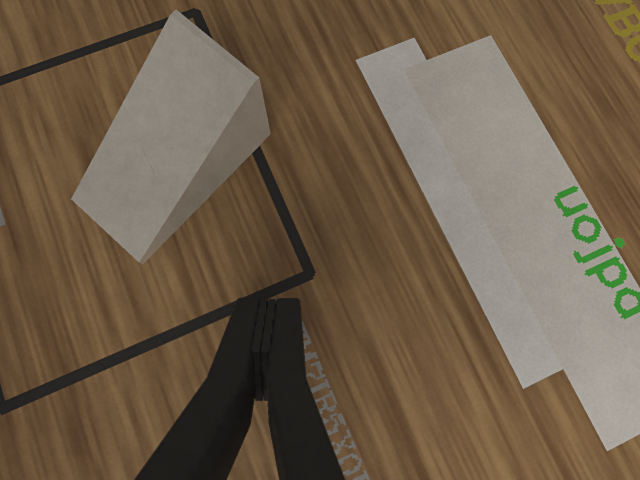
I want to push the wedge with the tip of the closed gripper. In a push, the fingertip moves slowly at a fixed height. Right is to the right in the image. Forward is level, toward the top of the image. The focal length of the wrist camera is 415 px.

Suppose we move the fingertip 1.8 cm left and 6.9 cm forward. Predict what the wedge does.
It slides, and turns counterclockwise by about 40° (seen from above).

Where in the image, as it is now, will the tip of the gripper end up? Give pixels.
(216, 89)

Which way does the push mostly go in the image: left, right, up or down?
up

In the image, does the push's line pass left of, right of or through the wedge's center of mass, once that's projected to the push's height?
Right of it
